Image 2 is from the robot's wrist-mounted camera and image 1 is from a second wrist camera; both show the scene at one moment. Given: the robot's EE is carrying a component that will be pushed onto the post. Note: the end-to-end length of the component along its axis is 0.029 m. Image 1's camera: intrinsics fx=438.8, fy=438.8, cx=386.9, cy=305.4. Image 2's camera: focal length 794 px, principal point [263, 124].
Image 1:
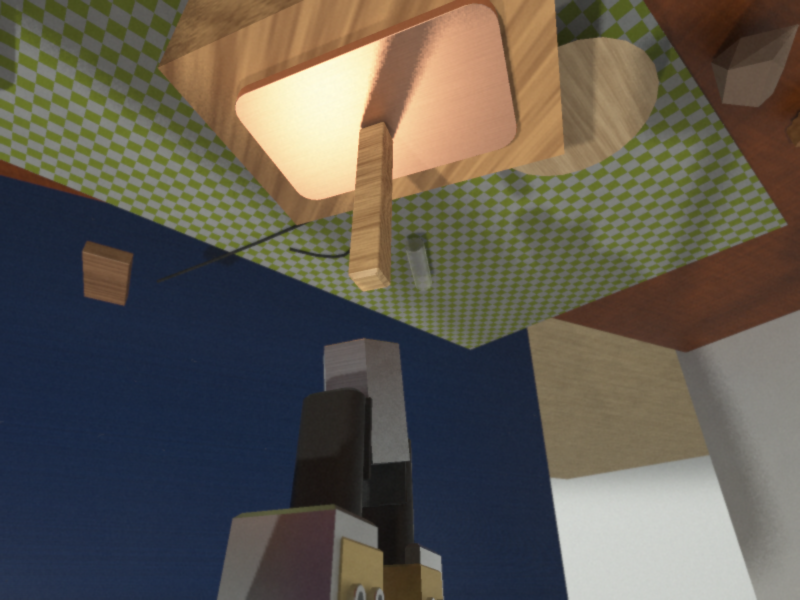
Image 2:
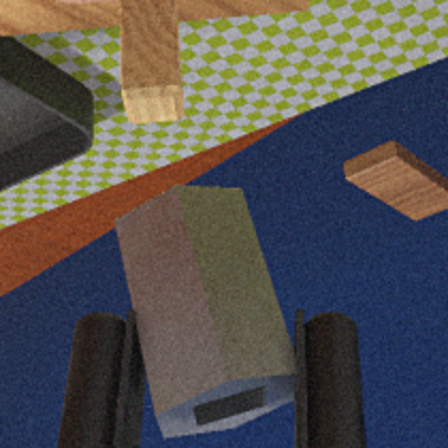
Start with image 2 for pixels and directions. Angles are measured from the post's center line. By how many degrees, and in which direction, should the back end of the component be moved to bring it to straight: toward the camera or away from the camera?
3°, away from the camera

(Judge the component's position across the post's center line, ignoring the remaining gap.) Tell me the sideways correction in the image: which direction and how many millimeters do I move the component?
Left, 3.5 mm

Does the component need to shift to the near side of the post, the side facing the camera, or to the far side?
near

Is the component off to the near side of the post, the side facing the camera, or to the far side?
far

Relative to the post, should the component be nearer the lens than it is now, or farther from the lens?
Nearer

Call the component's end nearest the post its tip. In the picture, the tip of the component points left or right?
left

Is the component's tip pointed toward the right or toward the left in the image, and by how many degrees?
Toward the left, 10°

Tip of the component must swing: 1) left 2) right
2
